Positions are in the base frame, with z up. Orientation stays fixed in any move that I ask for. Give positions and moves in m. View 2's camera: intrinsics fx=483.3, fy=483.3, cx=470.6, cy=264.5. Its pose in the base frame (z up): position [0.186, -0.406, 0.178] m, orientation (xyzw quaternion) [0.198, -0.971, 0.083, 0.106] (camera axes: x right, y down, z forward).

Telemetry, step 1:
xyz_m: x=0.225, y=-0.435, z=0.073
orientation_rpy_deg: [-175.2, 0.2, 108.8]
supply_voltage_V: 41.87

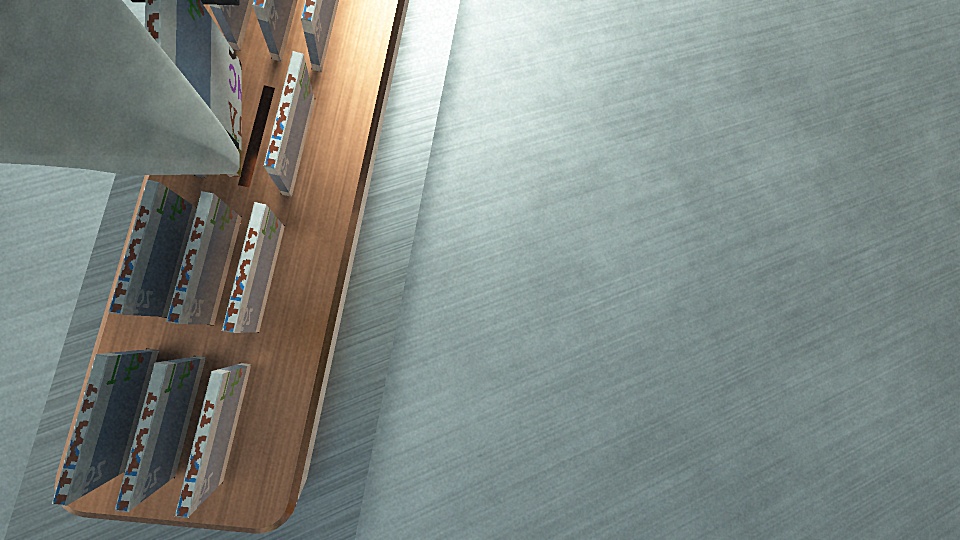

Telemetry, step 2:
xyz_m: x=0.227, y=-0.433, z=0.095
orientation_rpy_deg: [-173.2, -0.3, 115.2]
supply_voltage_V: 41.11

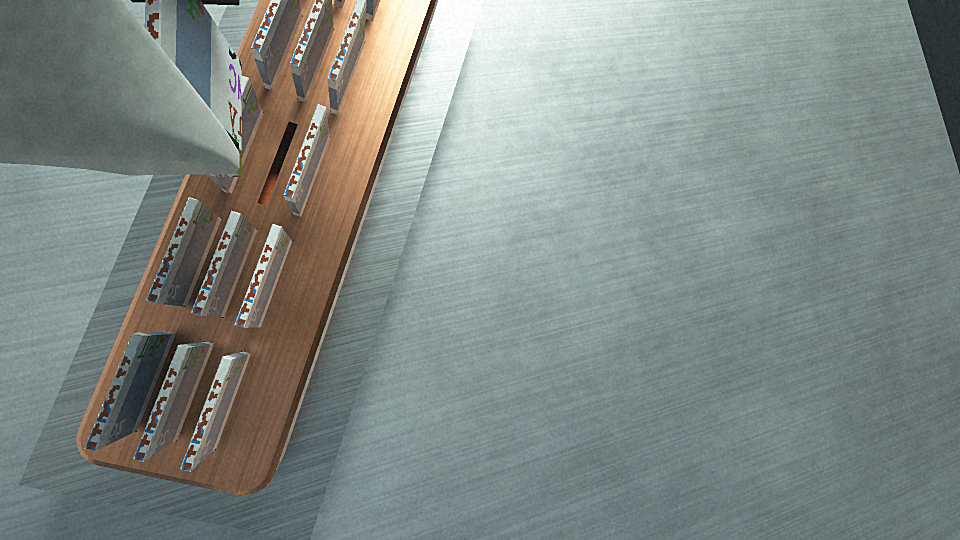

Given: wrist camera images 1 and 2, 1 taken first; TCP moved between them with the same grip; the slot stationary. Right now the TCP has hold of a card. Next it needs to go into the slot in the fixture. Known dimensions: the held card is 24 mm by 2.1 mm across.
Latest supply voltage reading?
41.11 V
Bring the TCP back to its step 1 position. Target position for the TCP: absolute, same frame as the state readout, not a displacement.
x=0.225, y=-0.435, z=0.073
